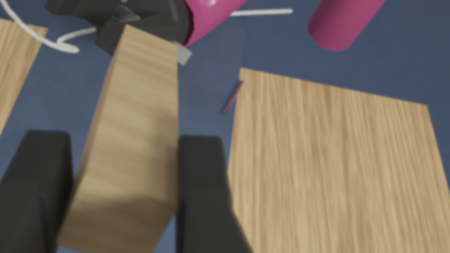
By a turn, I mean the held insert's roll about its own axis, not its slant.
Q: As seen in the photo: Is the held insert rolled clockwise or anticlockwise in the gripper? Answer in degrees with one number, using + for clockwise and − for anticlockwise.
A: 21
